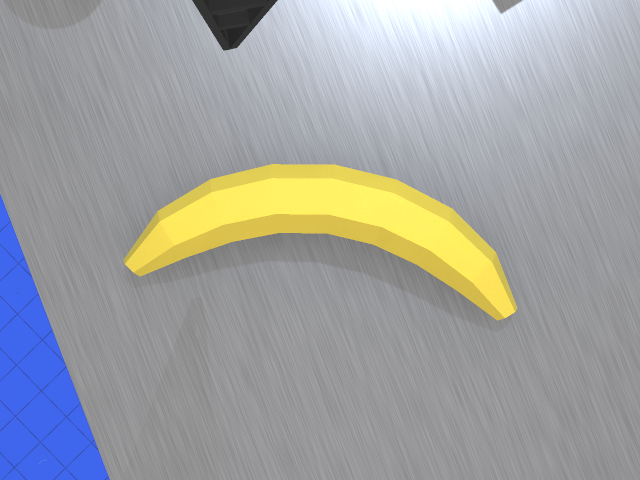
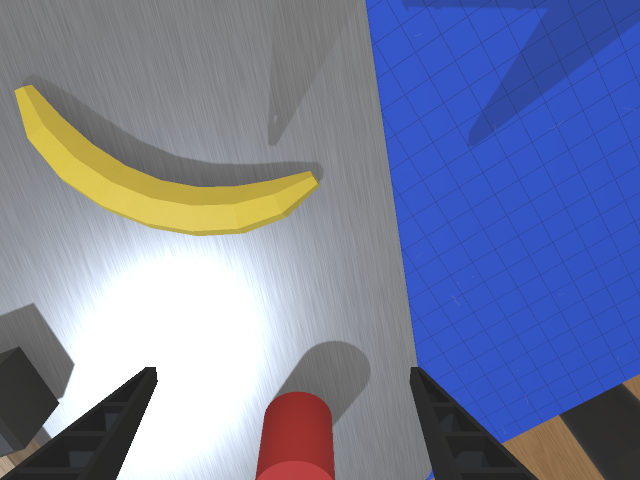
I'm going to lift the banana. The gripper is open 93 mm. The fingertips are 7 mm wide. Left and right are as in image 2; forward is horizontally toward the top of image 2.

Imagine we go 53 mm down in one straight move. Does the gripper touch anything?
No.
